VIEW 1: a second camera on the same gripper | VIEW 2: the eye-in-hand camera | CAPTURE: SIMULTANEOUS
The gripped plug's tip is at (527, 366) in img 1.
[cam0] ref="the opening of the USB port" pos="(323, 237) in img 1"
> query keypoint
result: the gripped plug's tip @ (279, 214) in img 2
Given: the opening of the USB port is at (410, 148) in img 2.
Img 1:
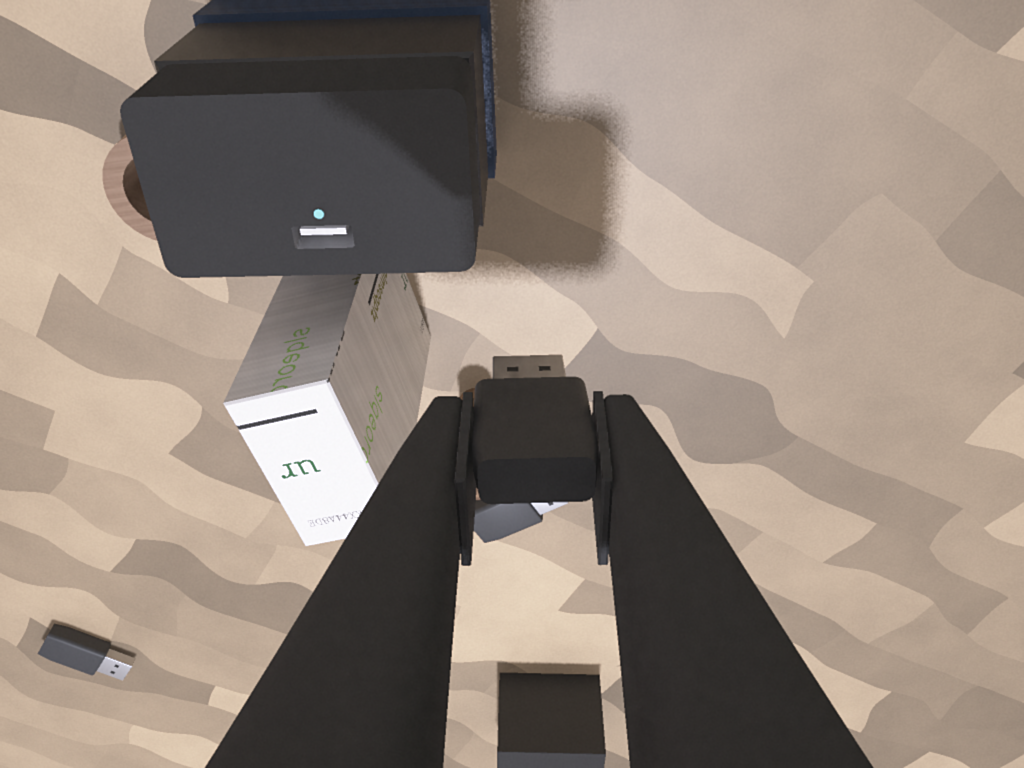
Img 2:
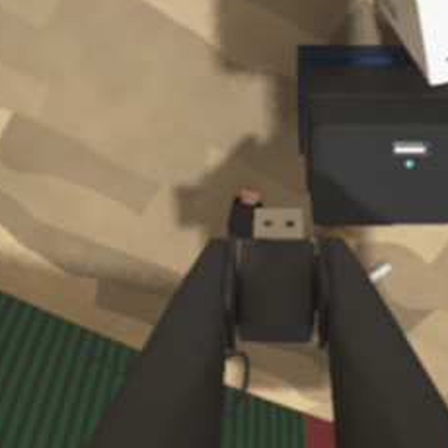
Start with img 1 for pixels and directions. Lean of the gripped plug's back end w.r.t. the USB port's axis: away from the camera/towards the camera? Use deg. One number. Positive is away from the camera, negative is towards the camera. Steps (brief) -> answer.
If it were straight, the gripped plug would be seen about 34° from end-on
It's seen about 25° from end-on
Its back end leans 34 - 25 = 9° towards the camera, so its leading end points away from the camera
Answer: -9
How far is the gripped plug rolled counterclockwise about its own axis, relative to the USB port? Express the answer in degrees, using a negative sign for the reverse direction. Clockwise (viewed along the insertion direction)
-1
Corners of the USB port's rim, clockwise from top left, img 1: (291, 226), (351, 225), (354, 247), (295, 248)
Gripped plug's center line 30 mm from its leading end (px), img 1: (534, 455)
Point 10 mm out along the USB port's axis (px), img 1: (313, 259)
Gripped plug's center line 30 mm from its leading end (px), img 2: (276, 308)
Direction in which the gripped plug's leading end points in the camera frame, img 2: [0.04, -0.71, 0.71]
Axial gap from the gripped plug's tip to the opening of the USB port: 43.1 mm
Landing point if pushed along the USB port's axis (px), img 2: (278, 137)
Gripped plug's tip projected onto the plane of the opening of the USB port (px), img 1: (527, 251)
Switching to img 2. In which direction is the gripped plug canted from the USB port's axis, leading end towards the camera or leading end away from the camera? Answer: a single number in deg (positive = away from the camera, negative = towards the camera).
-9
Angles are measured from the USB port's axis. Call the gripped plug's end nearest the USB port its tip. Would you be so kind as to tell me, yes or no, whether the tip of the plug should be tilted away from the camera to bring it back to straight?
Yes
